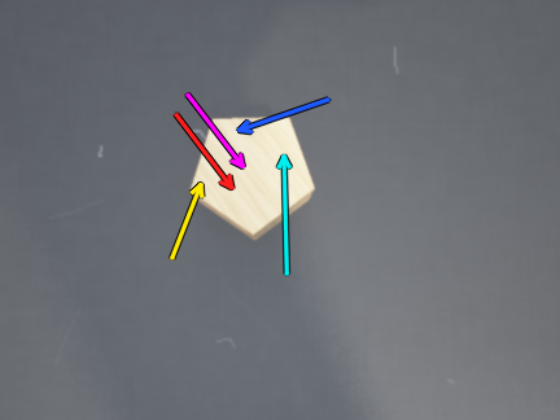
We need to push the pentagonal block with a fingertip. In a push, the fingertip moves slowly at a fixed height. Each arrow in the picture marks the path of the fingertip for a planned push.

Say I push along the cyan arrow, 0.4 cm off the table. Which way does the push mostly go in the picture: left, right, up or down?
up

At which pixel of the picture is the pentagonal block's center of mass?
[253, 177]

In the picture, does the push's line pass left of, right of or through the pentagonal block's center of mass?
Right of it

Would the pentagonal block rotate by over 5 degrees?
Yes.
